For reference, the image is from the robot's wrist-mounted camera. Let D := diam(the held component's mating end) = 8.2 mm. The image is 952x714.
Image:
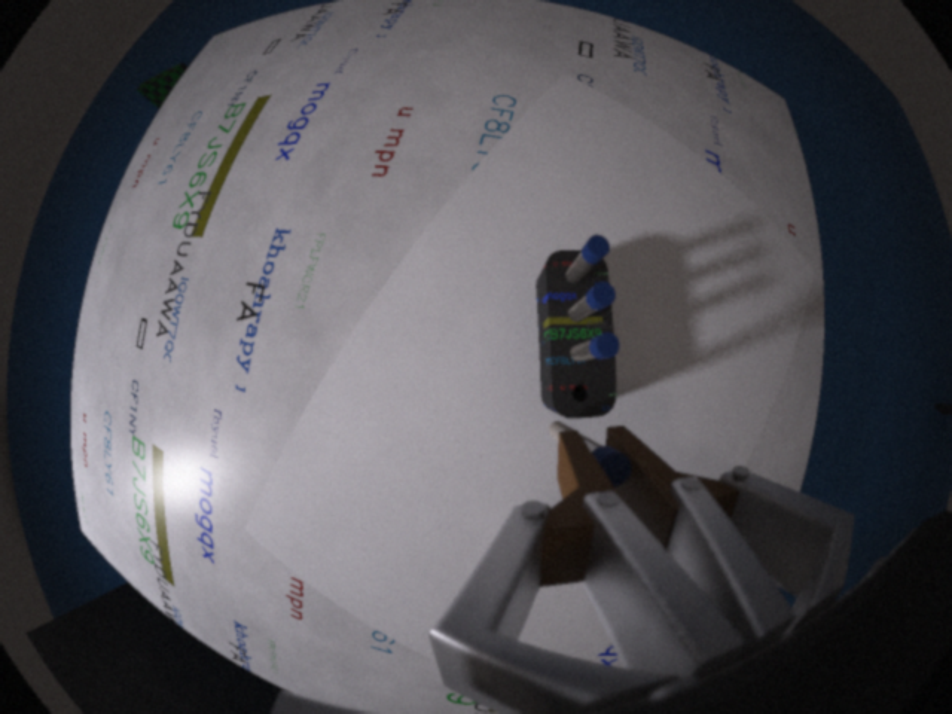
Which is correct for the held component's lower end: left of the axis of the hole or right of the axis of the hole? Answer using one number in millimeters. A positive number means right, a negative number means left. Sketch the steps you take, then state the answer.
Leading end at (556, 429), hole at (580, 393)
Gap along the axis ≈ 7.9 mm
Pushed straight in, it lands at (553, 426)
Its miss has a component of 26.6 px left
Scale that way ≈ 1.91 px/mm
Offset = 26.6 / 1.91 = 13.9 mm
Answer: -13.9

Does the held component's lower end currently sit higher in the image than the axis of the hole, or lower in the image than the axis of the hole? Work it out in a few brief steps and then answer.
Leading end at (556, 429), hole at (580, 393)
Gap along the axis ≈ 7.9 mm
Pushed straight in, it lands at (553, 426)
Its miss has a component of 33.1 px down in the image
Scale that way ≈ 1.97 px/mm
Offset = 33.1 / 1.97 = 16.8 mm
Answer: lower
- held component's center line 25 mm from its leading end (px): (568, 437)
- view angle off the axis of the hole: 16°
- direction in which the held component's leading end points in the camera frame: [0.03, 0.06, 1.00]
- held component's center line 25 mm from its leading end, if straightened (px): (568, 437)
